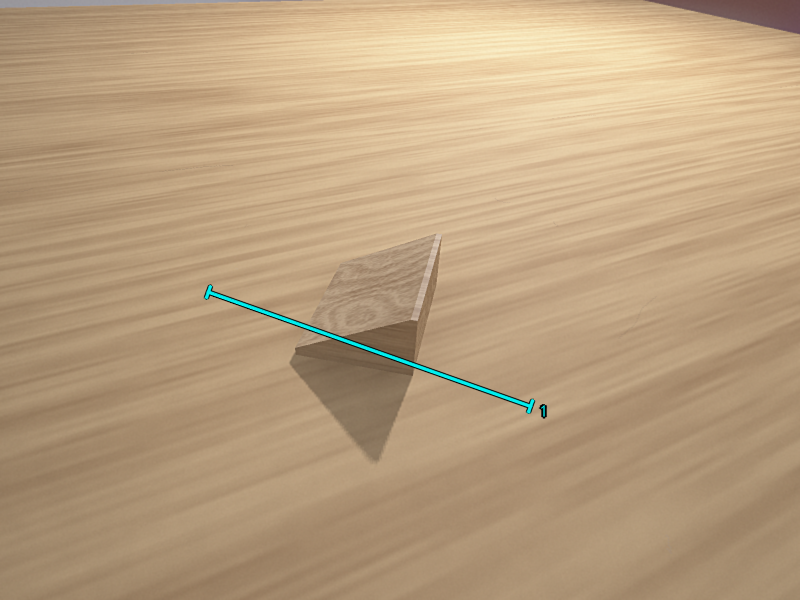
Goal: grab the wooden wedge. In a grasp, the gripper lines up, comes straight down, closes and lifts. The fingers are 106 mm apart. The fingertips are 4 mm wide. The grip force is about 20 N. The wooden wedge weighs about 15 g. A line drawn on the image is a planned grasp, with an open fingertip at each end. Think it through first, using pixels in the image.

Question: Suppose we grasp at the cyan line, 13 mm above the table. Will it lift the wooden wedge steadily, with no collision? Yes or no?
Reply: Open fingertips: (208, 292) and (530, 406)
Way in: clear.
Between the pads: nothing. They close 2 mm to the side of it.
Answer: No
